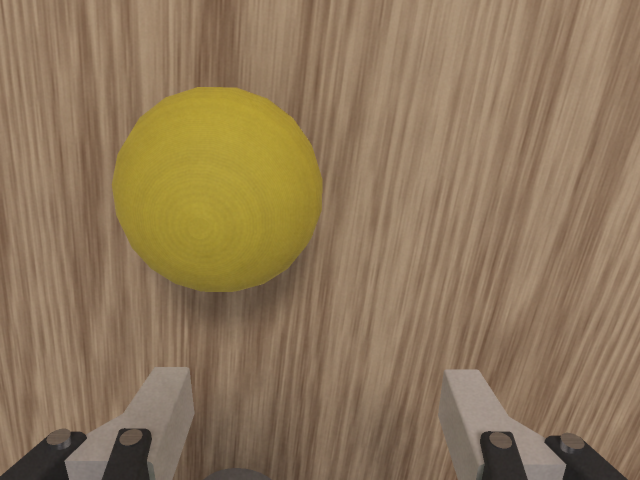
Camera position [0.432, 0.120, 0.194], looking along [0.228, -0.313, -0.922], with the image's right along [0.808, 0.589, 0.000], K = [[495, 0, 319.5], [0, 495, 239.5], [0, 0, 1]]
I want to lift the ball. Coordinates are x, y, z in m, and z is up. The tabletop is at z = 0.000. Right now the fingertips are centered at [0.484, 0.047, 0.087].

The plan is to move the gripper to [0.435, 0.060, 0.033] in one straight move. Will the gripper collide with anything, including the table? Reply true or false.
true

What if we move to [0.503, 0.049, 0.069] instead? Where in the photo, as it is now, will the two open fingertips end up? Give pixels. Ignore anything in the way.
[263, 378] and [479, 380]
